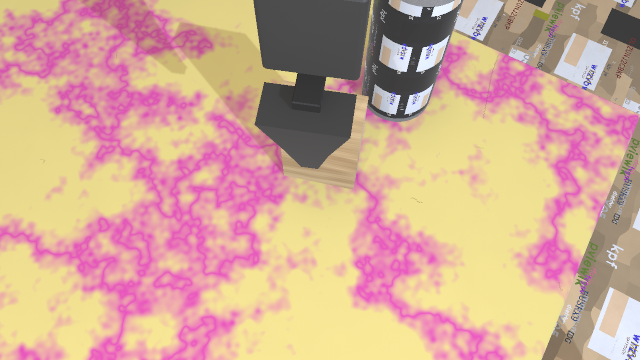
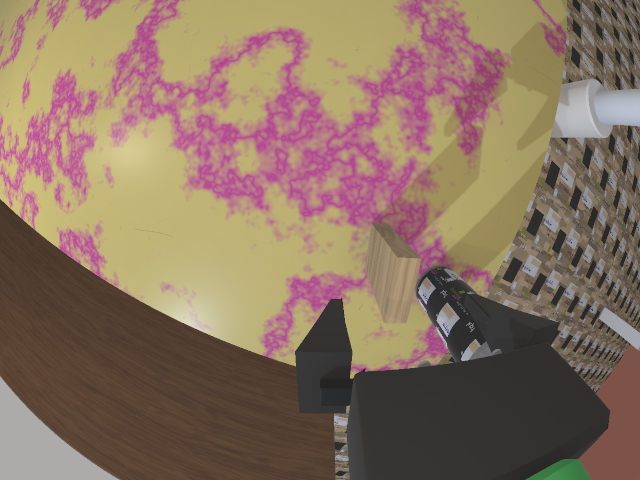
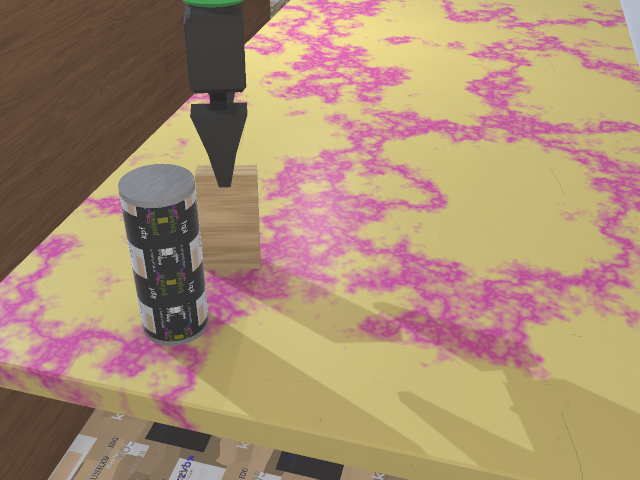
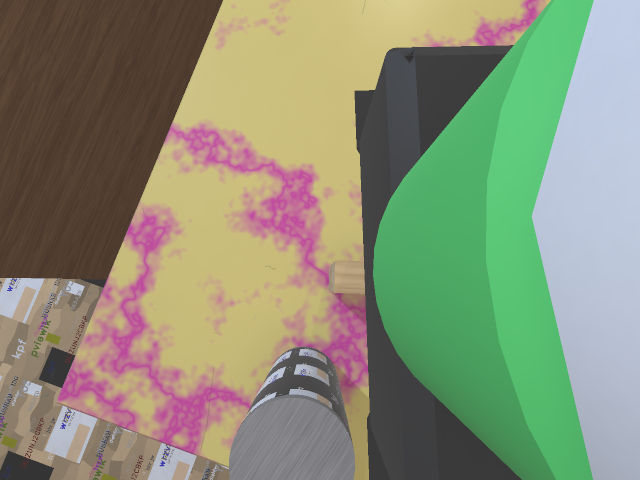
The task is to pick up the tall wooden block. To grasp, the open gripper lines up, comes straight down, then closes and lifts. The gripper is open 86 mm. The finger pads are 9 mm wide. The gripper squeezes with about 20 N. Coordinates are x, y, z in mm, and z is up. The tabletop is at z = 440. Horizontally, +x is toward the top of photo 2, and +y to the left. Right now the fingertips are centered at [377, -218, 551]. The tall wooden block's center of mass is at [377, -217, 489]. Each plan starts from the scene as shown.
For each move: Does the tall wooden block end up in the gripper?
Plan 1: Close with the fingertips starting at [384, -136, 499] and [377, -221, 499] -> No
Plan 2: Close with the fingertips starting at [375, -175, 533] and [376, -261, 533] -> Yes
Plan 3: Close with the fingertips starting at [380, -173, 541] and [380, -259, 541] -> No
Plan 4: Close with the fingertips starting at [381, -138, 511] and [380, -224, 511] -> No
